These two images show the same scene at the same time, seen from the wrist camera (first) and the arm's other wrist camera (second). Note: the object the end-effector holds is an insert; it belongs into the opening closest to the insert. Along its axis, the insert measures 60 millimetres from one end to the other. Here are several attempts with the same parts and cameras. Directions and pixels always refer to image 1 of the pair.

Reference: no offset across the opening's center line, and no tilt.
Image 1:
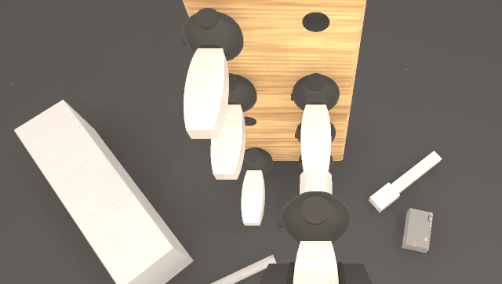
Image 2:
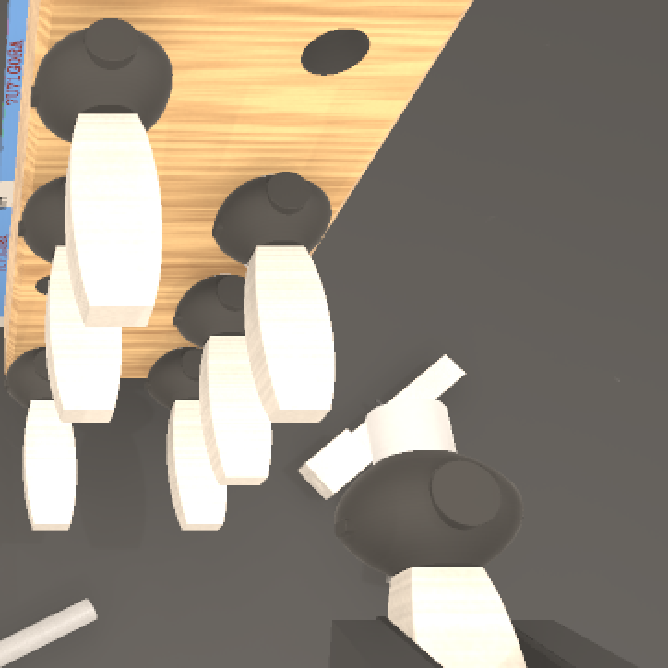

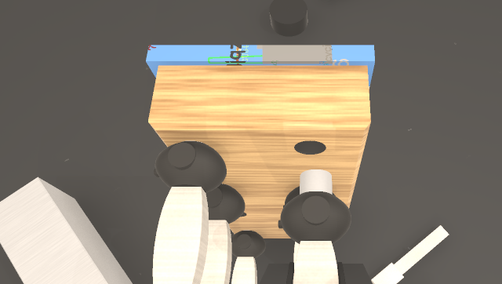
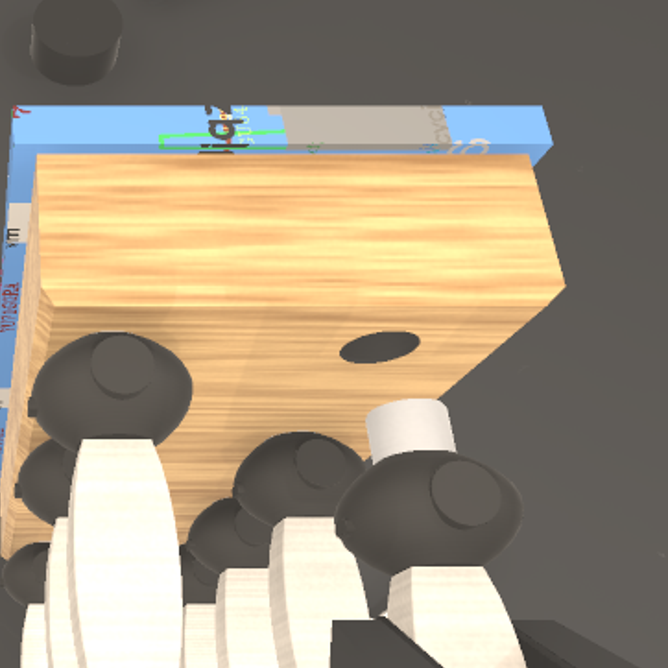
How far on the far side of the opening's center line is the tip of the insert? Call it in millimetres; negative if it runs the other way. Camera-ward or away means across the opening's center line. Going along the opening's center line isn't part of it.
+0.1
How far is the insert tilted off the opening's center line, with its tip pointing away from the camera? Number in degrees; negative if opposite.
0
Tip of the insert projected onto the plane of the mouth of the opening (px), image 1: (315, 148)
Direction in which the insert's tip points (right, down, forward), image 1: [0.00, -0.92, 0.39]

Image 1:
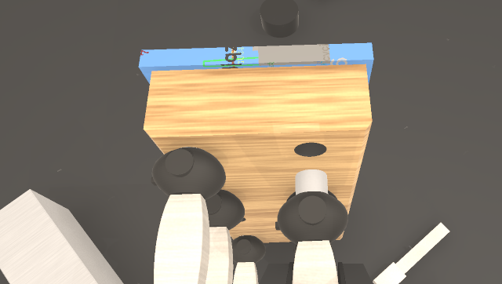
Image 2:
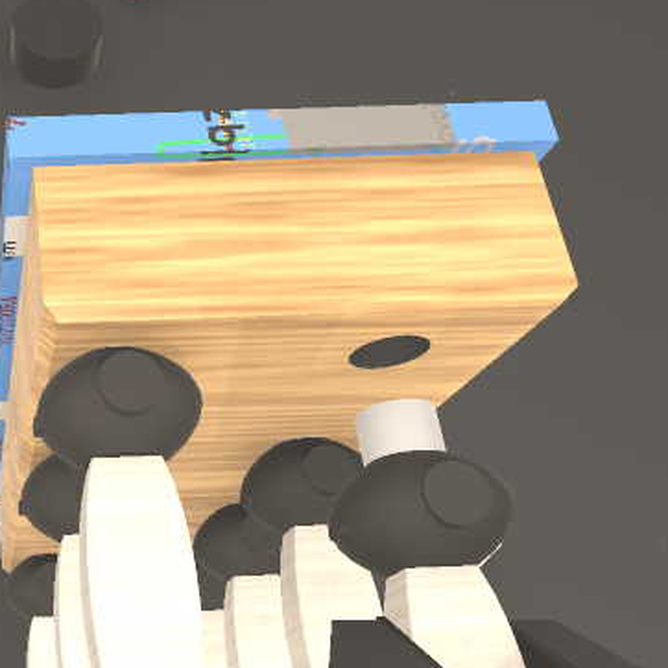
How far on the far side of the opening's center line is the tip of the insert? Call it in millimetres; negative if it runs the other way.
+2.6
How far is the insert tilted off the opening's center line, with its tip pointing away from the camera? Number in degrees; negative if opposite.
0
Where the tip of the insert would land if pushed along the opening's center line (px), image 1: (310, 153)
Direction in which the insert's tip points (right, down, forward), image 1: [-0.04, -0.92, 0.39]

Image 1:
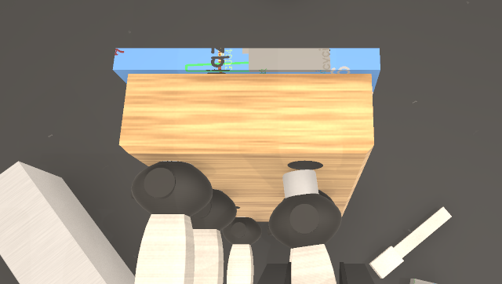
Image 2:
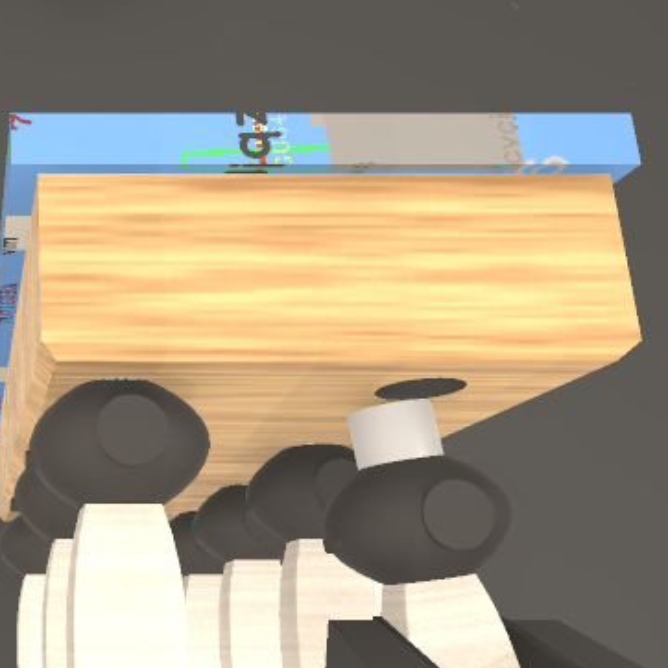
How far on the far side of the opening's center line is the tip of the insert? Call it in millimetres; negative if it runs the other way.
+5.4
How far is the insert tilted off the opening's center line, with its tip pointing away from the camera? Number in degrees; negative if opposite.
-2
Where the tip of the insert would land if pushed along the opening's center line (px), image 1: (299, 169)
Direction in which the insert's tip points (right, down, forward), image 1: [-0.14, -0.97, 0.20]
